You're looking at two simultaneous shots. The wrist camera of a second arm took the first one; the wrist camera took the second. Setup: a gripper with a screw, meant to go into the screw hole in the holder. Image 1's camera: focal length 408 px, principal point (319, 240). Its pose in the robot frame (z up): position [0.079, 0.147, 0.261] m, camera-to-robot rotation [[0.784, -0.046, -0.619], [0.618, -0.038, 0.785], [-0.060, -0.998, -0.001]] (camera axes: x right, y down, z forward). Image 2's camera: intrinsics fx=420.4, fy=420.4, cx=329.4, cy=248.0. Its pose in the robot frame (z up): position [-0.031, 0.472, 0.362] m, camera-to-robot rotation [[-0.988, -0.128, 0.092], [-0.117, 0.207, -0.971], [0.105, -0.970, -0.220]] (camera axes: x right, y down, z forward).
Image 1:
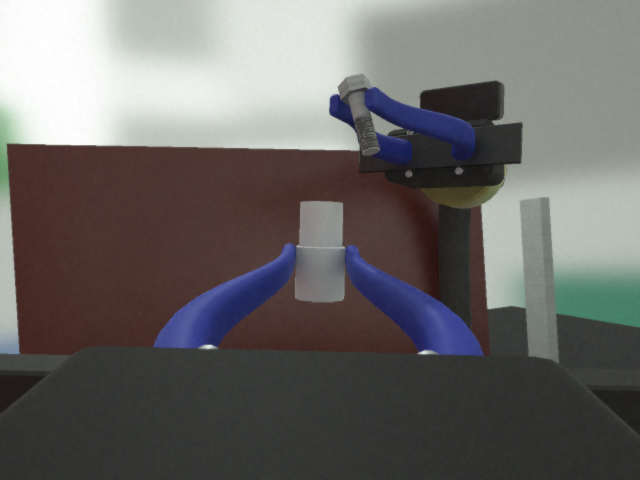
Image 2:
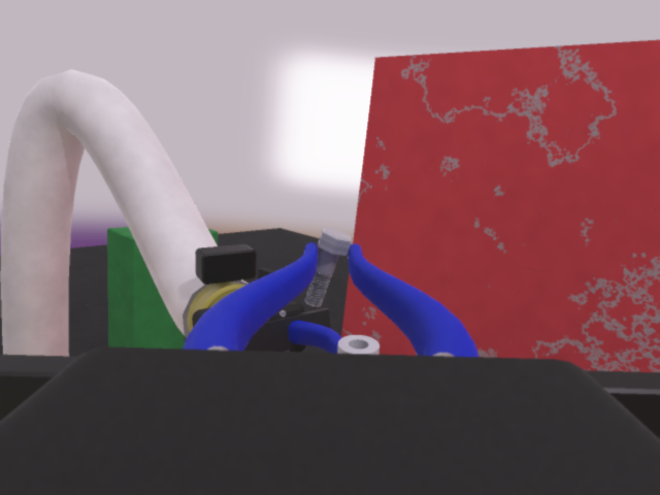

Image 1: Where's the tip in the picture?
(371, 152)
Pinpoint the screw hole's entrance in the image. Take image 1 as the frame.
(321, 202)
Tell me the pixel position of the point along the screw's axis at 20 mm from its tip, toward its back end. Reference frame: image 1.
(360, 109)
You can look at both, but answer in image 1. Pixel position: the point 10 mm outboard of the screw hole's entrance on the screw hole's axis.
(322, 180)
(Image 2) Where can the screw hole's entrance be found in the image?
(358, 344)
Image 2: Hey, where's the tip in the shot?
(312, 302)
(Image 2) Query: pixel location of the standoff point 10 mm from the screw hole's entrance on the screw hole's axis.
(359, 324)
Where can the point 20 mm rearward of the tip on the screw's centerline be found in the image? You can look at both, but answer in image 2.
(327, 262)
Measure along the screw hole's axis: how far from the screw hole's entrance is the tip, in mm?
21.6 mm
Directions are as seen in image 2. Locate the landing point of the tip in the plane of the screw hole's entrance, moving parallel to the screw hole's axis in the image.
(312, 347)
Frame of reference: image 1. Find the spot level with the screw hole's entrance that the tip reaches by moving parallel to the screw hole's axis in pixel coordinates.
(369, 202)
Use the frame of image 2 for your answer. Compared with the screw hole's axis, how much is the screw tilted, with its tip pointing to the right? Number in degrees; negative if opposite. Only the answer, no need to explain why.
-18
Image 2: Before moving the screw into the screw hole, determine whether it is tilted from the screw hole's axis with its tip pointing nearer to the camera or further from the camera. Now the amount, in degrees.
1° further
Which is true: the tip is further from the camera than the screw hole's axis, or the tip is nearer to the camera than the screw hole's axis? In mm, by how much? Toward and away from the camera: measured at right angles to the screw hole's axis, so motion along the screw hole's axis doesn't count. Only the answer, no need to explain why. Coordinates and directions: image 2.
4.9 mm nearer
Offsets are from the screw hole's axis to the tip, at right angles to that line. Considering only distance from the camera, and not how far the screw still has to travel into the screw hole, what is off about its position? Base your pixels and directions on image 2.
It is too close to the camera
